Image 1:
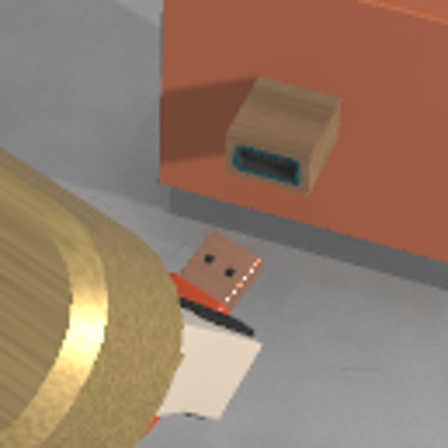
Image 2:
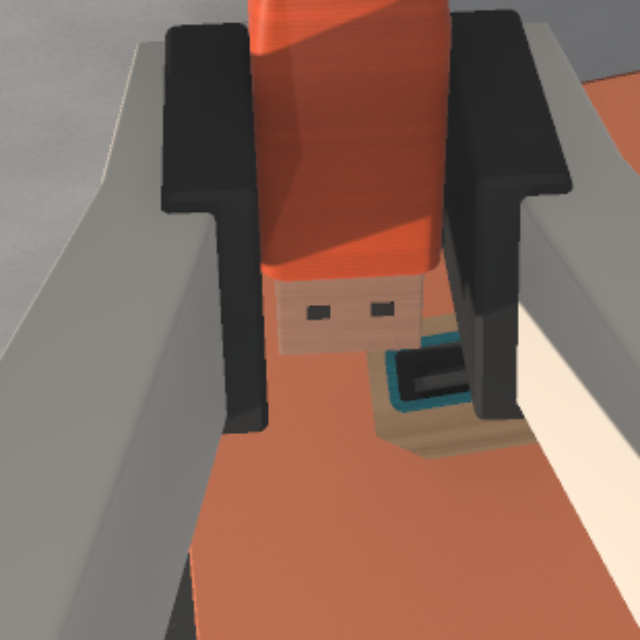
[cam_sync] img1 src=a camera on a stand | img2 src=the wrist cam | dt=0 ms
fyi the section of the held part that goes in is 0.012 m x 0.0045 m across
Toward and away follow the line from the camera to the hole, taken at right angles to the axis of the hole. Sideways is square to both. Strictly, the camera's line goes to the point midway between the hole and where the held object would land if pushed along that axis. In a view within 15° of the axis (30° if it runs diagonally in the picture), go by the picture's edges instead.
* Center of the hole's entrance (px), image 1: (267, 164)
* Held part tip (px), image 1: (239, 247)
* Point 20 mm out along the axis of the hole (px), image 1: (232, 227)
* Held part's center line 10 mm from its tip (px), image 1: (208, 287)
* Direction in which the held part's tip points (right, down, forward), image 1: [0.59, -0.76, 0.28]
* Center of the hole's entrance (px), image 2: (459, 366)
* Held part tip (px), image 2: (348, 332)
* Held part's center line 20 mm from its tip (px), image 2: (348, 172)
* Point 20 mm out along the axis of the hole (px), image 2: (403, 330)
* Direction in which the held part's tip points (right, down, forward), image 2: [0.03, 0.71, 0.70]
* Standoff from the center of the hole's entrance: 25.4 mm
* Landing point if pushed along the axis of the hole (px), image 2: (426, 378)
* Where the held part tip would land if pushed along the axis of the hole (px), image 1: (283, 166)
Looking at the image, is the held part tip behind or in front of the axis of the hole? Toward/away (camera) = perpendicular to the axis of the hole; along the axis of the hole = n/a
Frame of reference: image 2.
Behind
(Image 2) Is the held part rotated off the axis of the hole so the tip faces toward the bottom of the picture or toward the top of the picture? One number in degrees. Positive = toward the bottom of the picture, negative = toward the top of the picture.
32.4
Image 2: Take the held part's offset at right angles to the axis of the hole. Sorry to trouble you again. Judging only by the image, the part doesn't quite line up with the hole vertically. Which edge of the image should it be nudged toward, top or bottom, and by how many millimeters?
Top, 2.6 mm
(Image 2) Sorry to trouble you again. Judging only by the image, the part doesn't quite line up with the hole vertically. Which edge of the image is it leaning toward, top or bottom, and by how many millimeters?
Bottom, 2.6 mm
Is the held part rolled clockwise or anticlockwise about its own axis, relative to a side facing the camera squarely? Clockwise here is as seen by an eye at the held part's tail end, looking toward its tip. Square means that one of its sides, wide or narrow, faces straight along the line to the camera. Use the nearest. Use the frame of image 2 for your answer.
Anticlockwise
